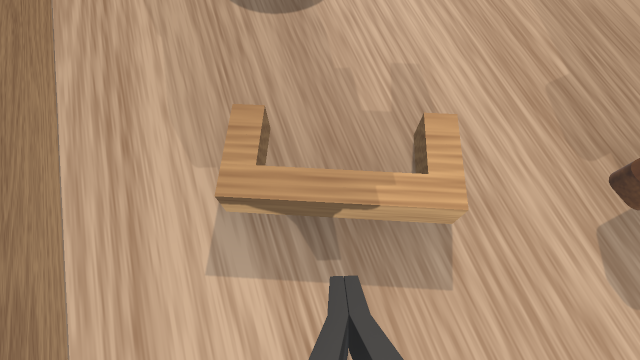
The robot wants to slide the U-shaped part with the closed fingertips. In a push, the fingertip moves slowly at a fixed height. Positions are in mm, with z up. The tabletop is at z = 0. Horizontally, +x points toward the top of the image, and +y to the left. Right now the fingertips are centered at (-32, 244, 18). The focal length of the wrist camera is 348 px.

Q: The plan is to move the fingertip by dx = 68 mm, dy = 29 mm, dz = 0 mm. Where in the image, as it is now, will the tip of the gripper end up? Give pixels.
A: (285, 156)

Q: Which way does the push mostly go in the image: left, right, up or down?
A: up

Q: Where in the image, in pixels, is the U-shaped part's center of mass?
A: (340, 176)

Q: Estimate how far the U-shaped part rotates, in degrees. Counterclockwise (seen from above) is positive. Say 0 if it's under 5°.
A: -23
